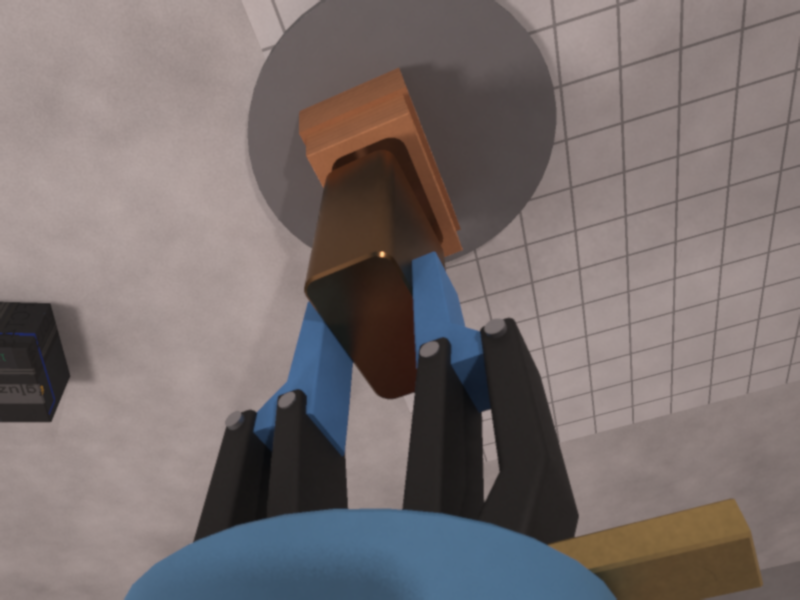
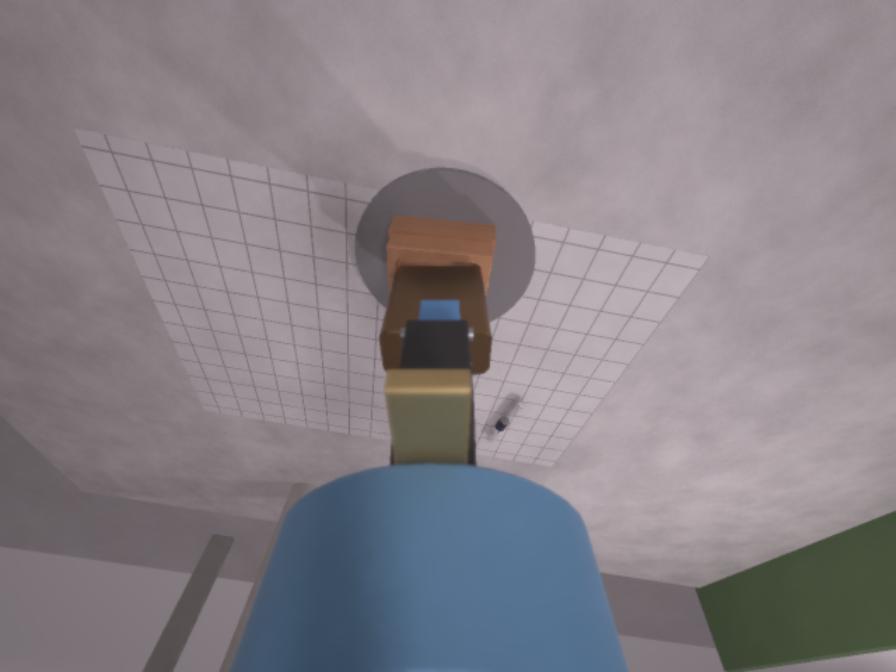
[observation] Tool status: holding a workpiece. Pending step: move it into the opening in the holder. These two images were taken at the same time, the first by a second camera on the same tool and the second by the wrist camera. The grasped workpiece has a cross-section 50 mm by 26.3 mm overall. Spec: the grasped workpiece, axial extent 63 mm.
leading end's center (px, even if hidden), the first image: (386, 218)
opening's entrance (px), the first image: (390, 207)
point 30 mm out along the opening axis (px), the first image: (399, 253)
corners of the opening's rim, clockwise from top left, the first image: (325, 163), (400, 131), (447, 245), (381, 271)
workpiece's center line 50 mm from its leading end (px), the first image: (385, 304)
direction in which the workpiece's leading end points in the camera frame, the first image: [0.00, -0.61, 0.80]
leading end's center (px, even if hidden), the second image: (438, 285)
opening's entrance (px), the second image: (437, 279)
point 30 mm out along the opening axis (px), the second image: (432, 309)
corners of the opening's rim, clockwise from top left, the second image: (395, 255), (482, 263), (477, 301), (396, 293)
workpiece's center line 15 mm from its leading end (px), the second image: (438, 298)
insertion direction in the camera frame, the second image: [0.08, -0.67, 0.74]
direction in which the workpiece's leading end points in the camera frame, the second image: [0.00, -0.61, 0.80]
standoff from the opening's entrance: 8.9 mm
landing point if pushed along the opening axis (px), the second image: (440, 277)
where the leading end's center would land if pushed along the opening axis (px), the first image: (384, 206)
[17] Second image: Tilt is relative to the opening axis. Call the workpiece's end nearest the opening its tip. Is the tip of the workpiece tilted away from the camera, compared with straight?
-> Yes
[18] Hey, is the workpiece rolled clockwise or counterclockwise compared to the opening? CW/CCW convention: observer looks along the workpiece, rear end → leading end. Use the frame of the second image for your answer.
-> counterclockwise
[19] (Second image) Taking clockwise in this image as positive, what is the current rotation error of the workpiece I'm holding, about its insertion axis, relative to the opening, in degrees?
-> -4°
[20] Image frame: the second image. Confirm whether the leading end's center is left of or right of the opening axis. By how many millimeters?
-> right, 1.1 mm
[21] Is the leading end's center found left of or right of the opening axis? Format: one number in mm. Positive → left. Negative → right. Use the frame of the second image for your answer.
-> -1.1
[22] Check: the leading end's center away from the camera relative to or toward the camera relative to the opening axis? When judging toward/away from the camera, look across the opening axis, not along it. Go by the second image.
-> toward
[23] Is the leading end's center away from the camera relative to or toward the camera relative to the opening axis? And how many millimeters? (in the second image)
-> toward, 1.9 mm
